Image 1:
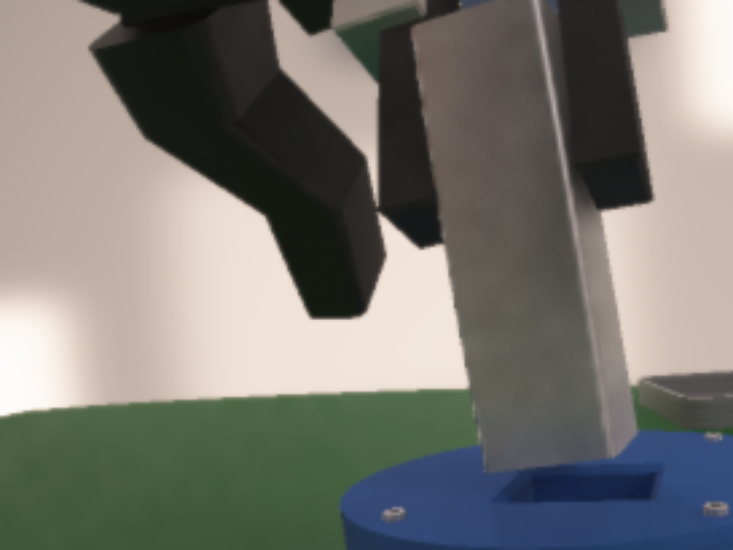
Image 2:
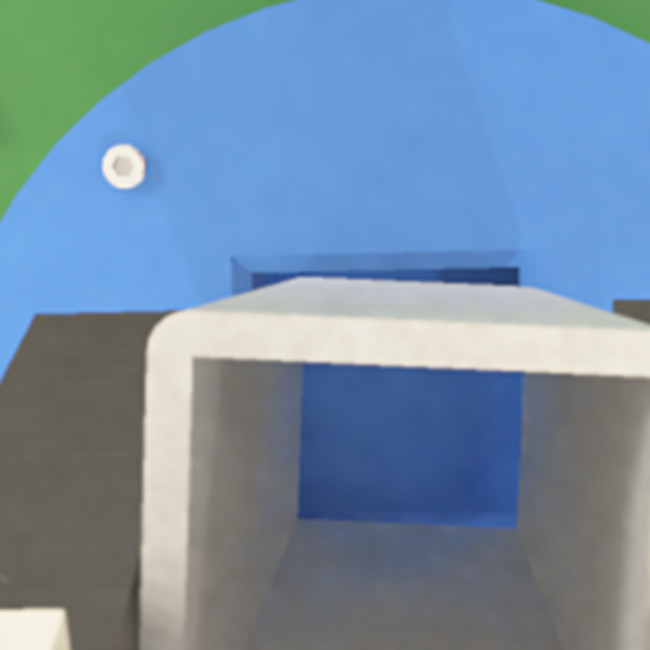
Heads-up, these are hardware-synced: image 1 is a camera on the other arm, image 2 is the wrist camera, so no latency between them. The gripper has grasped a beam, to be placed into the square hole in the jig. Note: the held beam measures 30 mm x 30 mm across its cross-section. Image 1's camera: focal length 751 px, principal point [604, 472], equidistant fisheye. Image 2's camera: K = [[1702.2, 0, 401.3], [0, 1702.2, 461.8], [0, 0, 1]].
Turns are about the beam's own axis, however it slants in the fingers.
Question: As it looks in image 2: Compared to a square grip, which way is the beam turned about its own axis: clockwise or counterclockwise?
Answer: clockwise
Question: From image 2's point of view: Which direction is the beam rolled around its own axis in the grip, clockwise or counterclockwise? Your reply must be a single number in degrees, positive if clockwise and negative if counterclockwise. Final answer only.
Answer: 4
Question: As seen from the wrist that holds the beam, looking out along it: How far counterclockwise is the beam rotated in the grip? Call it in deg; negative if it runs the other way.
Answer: -4
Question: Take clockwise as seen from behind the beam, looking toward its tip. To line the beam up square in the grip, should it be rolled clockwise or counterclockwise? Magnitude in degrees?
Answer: 4 deg counterclockwise
